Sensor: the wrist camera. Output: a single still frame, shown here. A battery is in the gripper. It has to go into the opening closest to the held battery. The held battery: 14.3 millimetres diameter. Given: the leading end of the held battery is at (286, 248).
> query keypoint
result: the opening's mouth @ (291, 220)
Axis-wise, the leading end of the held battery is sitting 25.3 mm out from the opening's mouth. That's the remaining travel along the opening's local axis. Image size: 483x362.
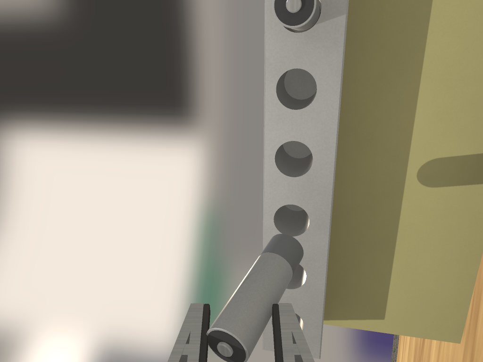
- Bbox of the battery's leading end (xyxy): [270, 233, 303, 262]
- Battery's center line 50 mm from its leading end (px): (226, 347)
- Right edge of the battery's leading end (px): (303, 255)
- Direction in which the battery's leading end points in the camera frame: [0.45, -0.44, 0.77]
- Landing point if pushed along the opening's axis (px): (292, 220)
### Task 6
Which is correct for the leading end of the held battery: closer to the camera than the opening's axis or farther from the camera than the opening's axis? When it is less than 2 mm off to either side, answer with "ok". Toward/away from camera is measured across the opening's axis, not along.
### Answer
ok
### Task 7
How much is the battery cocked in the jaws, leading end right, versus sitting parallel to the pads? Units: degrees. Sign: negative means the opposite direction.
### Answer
+27
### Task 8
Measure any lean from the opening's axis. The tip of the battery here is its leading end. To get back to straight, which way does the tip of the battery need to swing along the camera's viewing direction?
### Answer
Away from the camera
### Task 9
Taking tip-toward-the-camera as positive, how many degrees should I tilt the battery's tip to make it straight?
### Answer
-10 degrees
